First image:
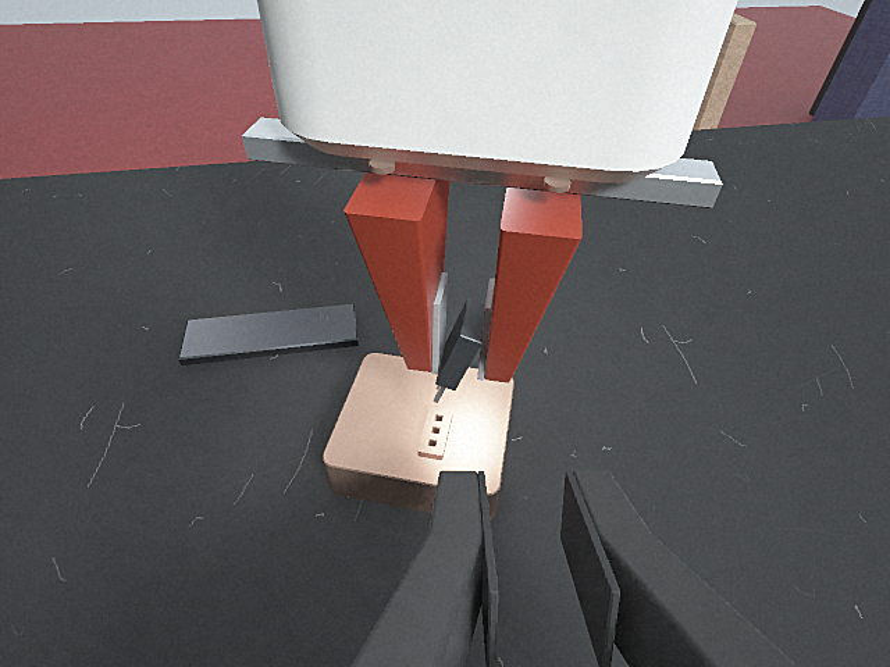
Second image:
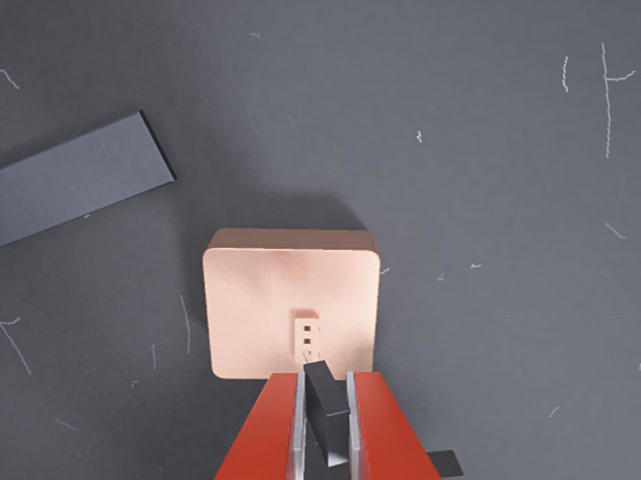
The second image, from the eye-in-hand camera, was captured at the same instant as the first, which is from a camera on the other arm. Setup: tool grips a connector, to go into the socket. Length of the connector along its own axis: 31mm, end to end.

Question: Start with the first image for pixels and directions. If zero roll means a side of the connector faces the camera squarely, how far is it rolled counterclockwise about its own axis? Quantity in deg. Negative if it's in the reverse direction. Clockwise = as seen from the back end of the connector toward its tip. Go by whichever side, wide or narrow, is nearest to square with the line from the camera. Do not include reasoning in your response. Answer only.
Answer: 11
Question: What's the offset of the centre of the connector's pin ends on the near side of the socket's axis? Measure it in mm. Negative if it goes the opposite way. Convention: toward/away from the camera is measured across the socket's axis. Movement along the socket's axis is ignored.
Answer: -3.5
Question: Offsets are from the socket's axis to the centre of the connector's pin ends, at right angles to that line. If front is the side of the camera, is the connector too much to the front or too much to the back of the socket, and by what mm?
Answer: Too much to the back, 3.5 mm.
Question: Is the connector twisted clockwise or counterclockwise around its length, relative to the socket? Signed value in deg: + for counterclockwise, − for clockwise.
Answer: 2
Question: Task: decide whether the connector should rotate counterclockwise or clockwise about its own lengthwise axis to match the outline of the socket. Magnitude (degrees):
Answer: Clockwise, 2°
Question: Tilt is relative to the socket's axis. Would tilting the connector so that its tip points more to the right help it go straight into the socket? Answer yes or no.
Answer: yes
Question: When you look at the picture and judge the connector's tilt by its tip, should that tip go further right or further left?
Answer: The tip should go further right.
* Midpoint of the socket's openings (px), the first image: (435, 430)
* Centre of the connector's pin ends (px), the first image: (438, 388)
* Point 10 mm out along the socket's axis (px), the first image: (436, 410)
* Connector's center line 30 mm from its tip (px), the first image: (473, 321)
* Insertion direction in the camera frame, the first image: [-0.03, 0.71, 0.70]
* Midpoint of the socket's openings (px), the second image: (306, 341)
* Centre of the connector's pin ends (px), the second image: (305, 364)
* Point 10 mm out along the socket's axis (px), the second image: (305, 360)
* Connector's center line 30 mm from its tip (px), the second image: (337, 436)
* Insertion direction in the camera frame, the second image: [0.00, -0.39, 0.92]
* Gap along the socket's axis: 16.8 mm
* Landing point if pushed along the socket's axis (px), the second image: (306, 333)
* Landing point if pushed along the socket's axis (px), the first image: (437, 421)
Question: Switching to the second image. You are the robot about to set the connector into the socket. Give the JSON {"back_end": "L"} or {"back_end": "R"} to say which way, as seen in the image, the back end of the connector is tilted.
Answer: {"back_end": "R"}
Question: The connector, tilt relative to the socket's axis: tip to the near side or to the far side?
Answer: Far side
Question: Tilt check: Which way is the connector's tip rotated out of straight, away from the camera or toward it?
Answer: The tip is rotated 2° away from the camera.
